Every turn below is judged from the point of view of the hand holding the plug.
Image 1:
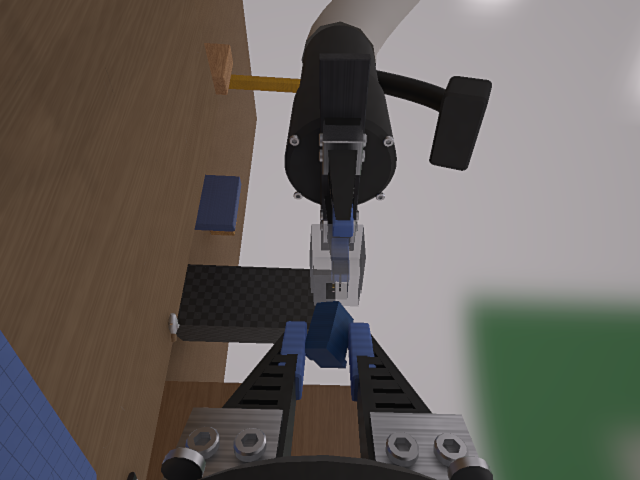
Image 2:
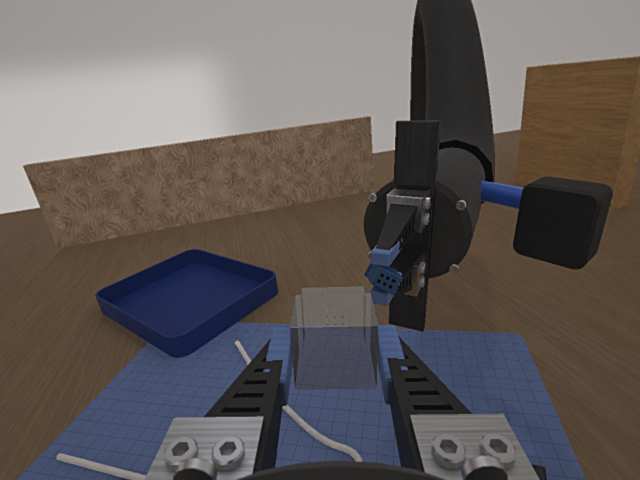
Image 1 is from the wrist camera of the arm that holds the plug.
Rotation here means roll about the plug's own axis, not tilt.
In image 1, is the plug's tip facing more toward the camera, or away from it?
away
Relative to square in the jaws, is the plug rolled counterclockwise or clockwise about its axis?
counterclockwise
